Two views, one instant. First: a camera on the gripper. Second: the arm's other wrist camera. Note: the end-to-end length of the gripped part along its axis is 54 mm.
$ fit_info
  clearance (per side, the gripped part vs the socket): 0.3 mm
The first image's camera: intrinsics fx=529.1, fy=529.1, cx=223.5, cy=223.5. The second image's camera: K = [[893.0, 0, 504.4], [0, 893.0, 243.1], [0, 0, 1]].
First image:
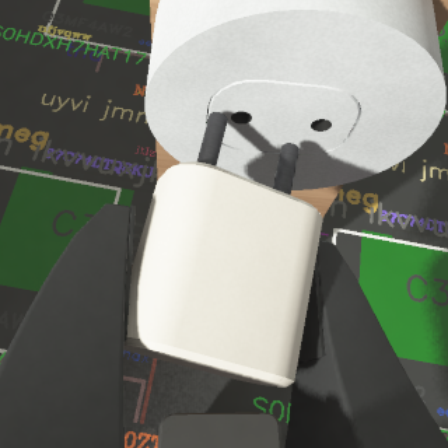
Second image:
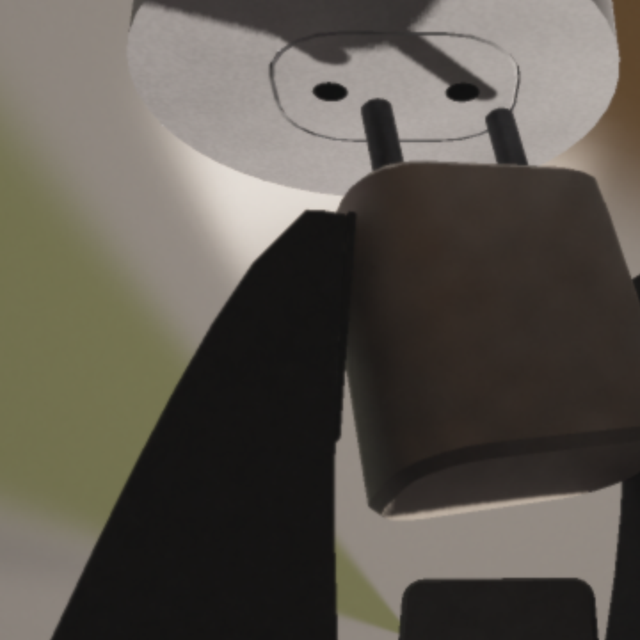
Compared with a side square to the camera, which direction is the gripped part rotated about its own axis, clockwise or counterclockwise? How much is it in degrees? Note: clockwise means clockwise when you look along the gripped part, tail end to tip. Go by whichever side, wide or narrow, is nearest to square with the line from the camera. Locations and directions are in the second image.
28° clockwise
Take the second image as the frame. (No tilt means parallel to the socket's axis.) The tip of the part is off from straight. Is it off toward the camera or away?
away
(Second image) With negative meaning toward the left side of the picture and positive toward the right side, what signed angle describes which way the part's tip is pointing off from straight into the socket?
-10°
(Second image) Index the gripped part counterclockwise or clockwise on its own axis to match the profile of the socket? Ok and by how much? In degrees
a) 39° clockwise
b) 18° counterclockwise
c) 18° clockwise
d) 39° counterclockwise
b
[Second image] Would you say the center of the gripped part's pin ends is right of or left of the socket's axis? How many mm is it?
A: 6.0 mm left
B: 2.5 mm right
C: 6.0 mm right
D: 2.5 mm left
C
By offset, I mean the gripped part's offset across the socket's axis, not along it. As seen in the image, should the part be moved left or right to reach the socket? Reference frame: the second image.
Left
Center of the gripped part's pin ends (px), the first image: (255, 131)
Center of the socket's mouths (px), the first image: (281, 121)
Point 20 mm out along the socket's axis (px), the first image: (281, 197)
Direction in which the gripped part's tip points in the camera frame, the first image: [0.22, -0.92, 0.32]
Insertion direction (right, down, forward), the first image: [0.05, -0.91, 0.41]
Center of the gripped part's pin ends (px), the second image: (439, 110)
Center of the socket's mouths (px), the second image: (396, 92)
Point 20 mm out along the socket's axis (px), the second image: (398, 217)
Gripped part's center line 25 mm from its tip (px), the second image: (476, 260)
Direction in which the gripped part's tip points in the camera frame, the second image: [-0.23, -0.86, 0.46]
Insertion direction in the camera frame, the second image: [-0.06, -0.92, 0.40]
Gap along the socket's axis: 3.2 mm
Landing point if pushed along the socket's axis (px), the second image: (438, 91)
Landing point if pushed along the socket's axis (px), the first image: (256, 120)
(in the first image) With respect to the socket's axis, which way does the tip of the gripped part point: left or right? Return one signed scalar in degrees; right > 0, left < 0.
10
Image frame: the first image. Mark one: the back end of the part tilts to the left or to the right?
left
